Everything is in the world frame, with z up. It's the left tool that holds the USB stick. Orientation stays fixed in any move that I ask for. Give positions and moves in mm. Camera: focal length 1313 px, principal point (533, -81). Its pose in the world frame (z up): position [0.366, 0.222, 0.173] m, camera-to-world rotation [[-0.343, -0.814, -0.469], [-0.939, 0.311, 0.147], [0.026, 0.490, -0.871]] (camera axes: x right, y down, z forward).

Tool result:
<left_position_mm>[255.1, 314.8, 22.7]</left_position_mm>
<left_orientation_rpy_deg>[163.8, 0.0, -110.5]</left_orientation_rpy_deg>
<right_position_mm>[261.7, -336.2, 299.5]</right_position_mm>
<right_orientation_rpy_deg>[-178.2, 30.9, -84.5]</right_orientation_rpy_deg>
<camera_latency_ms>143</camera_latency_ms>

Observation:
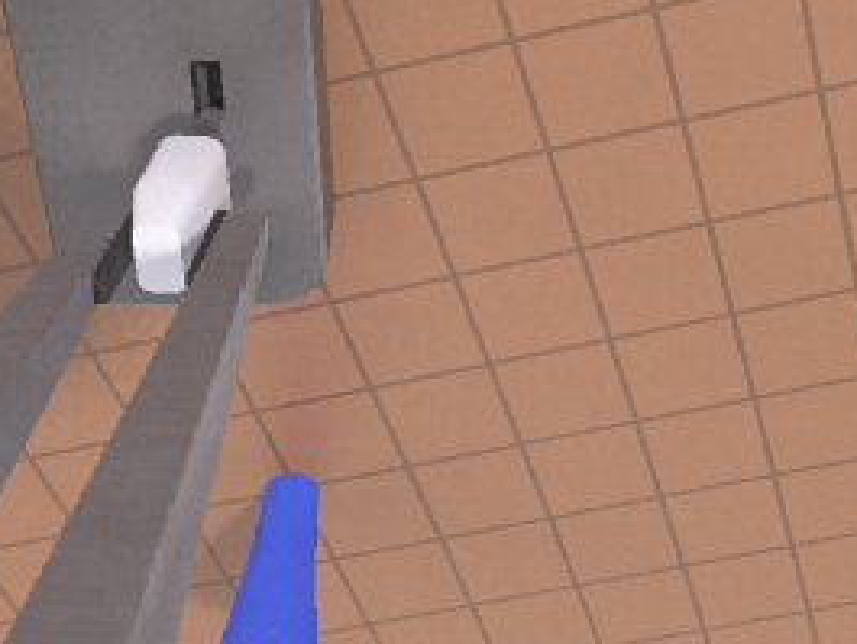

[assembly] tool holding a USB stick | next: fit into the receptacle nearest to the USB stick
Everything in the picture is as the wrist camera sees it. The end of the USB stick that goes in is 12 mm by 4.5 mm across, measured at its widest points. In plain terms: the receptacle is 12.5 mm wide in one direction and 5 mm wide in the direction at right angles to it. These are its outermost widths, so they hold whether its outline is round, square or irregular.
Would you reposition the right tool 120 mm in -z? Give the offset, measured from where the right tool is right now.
[0.0, 0.0, -120.0]
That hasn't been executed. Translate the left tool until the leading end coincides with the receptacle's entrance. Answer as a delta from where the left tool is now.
[8.6, -2.2, -0.8]
